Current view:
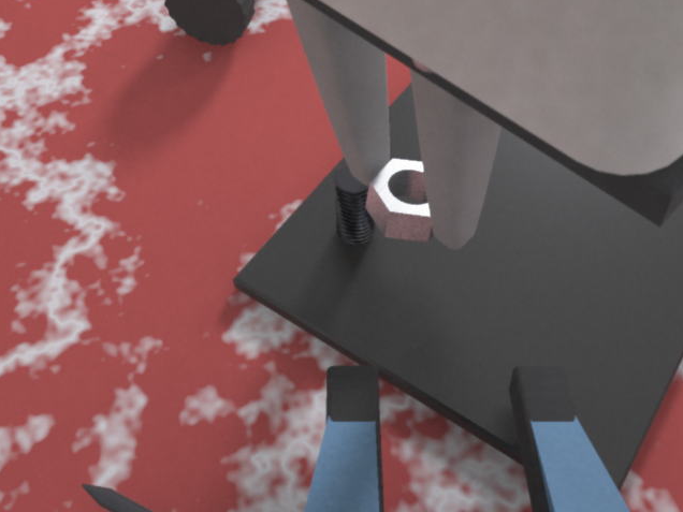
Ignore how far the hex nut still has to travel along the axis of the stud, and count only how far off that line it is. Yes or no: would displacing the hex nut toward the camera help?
No
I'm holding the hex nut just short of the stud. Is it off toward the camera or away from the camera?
It's off toward the camera.
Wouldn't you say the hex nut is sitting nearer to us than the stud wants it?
Yes
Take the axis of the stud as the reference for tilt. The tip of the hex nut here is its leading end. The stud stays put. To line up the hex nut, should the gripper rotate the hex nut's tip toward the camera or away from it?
Rotate the tip 6° away from the camera.
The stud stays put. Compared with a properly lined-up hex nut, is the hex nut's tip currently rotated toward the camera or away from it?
The tip is rotated 6° toward the camera.
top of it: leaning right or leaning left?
right
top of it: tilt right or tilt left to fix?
left
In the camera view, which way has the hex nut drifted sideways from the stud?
To the right
